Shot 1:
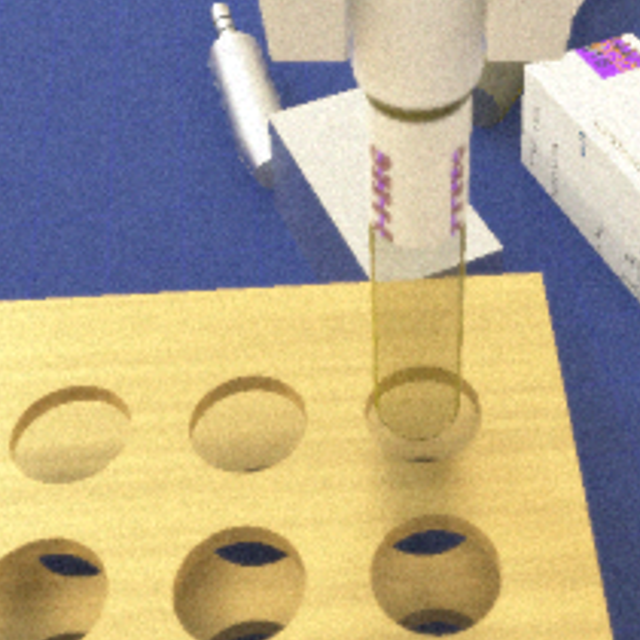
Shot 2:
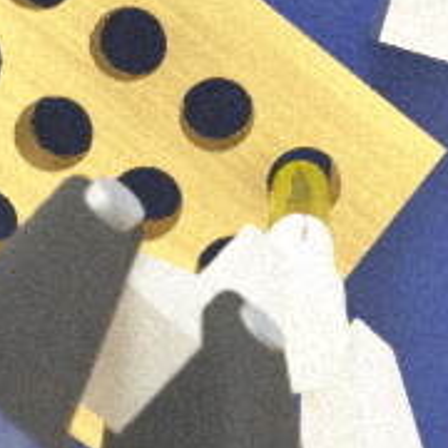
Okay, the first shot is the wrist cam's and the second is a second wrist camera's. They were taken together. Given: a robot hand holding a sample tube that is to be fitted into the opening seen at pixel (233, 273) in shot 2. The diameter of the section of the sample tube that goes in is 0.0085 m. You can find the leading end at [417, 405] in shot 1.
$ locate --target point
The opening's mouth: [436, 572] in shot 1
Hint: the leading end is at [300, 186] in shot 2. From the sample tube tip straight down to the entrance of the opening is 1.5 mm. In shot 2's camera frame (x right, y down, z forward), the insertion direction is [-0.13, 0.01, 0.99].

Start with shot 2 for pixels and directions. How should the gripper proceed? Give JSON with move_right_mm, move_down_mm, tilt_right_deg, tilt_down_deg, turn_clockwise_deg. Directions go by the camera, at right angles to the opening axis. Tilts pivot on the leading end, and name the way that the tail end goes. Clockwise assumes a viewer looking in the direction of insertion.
{"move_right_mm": -10.2, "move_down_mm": 13.5, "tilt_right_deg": 4, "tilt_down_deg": -5, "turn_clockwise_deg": 0}
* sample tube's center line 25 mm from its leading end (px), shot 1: [417, 237]
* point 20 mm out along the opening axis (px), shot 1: [435, 419]
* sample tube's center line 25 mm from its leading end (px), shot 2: [299, 237]
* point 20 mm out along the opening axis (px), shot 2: [234, 311]
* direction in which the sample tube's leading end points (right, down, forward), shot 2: [-0.06, -0.08, 0.99]
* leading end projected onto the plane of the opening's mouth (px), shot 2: [299, 184]
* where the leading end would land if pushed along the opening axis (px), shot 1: [417, 416]
